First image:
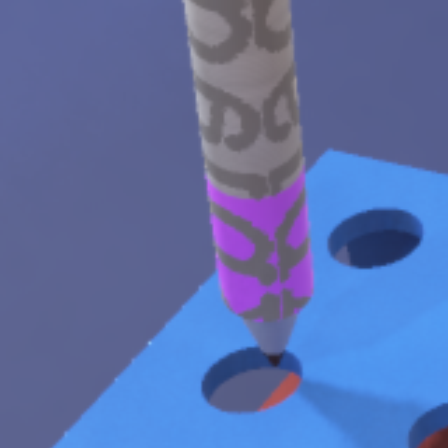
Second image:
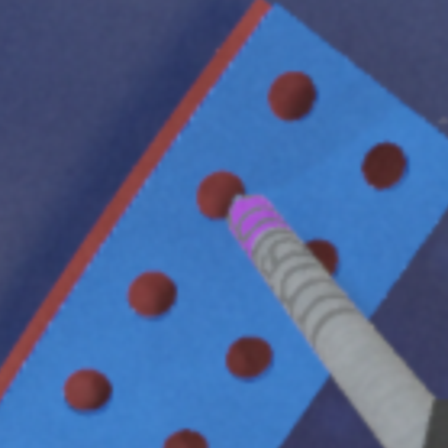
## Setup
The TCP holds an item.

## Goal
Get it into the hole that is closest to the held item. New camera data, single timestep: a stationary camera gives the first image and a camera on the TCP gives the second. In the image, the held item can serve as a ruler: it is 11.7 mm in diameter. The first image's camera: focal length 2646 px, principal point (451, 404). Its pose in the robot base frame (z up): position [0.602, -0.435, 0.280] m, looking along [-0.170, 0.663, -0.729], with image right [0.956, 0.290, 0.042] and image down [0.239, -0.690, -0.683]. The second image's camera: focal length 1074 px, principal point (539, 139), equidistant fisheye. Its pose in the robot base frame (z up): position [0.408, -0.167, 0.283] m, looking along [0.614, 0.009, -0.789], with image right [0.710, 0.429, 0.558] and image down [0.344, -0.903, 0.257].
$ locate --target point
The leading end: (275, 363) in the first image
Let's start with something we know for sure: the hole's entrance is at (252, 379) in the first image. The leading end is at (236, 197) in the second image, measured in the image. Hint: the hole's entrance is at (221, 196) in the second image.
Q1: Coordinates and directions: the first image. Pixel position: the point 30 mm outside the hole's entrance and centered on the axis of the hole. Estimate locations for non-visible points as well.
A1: (203, 193)
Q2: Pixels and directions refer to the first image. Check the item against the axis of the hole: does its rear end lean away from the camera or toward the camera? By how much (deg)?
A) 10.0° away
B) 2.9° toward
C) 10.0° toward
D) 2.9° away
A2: C
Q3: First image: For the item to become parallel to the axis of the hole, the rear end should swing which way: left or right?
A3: left
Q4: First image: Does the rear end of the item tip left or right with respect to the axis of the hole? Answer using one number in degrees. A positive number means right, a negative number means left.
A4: 5.4
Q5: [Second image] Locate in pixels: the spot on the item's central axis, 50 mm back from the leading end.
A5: (295, 276)
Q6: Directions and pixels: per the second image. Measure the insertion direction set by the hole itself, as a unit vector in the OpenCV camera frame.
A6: [-0.41, -0.13, 0.90]
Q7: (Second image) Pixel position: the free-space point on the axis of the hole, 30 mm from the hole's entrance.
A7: (239, 221)
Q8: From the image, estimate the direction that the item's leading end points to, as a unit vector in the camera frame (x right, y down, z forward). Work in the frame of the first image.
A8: [0.02, 0.65, 0.76]
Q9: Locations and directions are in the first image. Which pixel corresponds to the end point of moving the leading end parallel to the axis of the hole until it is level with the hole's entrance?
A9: (278, 373)
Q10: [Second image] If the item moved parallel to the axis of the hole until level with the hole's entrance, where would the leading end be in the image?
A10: (235, 195)
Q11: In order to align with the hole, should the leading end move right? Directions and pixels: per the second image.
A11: no
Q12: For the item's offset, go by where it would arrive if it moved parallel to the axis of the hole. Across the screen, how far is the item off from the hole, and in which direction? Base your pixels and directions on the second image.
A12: 3 mm to the right
